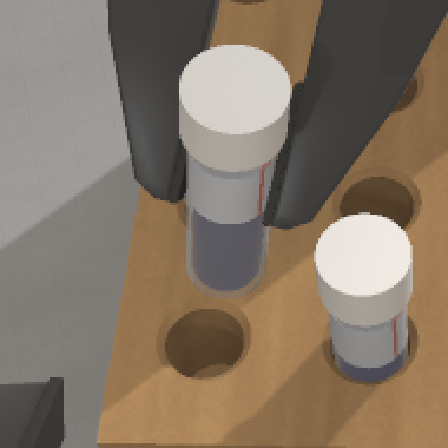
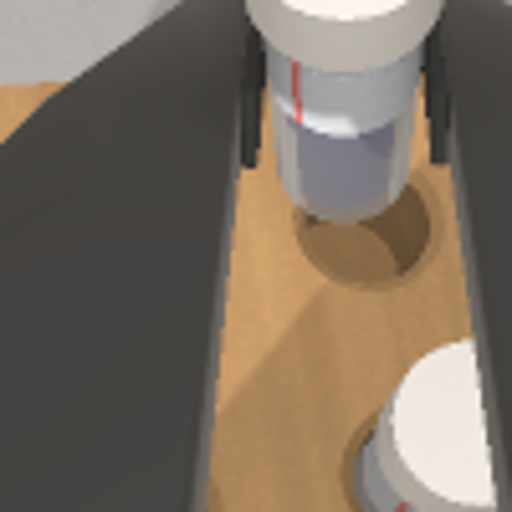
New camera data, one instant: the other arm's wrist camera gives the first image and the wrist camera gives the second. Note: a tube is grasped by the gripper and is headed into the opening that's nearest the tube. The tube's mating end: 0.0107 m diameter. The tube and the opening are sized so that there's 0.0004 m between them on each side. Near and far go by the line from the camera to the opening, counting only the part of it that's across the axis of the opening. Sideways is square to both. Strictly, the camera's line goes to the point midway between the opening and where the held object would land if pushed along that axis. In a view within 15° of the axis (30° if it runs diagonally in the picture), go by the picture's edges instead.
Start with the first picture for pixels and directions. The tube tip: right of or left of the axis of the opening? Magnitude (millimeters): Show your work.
Tip at (226, 267), opening at (203, 339)
Gap along the axis ≈ 18.2 mm
Pushed straight in, it lands at (240, 336)
Its miss has a component of 36.0 px right
Scale that way ≈ 6.98 px/mm
Offset = 36.0 / 6.98 = 5.2 mm
Answer: Right, 5.2 mm
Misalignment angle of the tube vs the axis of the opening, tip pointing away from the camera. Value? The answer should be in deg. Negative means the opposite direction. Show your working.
Tip at (226, 267)
30 mm back along its center line: (232, 141)
If it were straight, that would be at (198, 133)
The difference has a component of 14.2 px toward the camera
At about 6.52 px/mm, that's 14.2 / 6.52 = 2.2 mm
Its top leans asin(2.2 / 30) = 4° that way, so its tip points away from the camera
Answer: 4
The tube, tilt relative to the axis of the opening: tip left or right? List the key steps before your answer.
Tip at (226, 267)
30 mm back along its center line: (232, 141)
If it were straight, that would be at (198, 133)
The difference has a component of 31.0 px right
At about 8.33 px/mm, that's 31.0 / 8.33 = 3.7 mm
Its top leans asin(3.7 / 30) = 7° that way, so its tip points left
Answer: Left
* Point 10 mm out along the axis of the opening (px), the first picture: (195, 302)
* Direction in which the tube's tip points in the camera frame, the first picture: [-0.10, 0.63, 0.77]
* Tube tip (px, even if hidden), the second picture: (343, 164)
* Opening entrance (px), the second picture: (369, 219)
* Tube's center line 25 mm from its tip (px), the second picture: (343, 34)
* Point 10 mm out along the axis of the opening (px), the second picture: (387, 183)
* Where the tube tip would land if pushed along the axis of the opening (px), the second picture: (313, 232)
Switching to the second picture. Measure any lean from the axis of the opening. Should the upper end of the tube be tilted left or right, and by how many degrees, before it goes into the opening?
Right, 8 degrees
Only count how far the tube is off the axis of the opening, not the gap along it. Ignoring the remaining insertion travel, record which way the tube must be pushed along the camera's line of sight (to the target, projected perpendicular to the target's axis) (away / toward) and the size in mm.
Away, 3.4 mm
